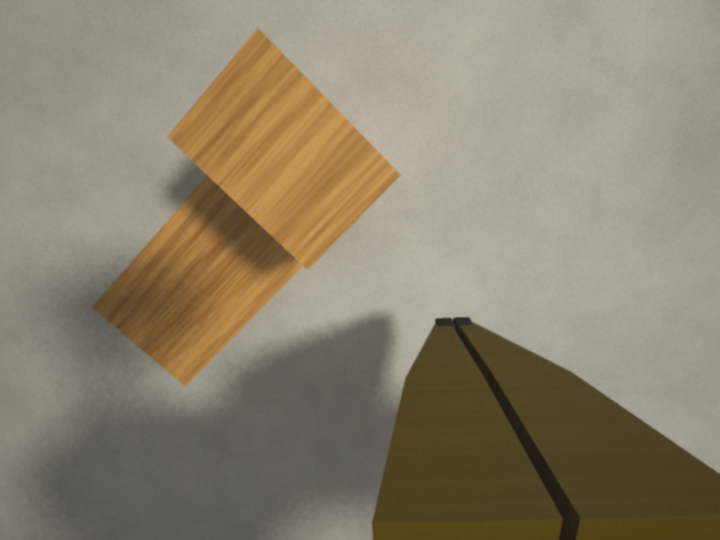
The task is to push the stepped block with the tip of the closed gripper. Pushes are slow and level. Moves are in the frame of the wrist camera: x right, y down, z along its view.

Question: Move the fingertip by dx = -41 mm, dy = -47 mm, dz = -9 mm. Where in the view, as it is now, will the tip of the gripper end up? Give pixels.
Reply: (306, 164)

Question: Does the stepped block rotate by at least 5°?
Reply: Yes.
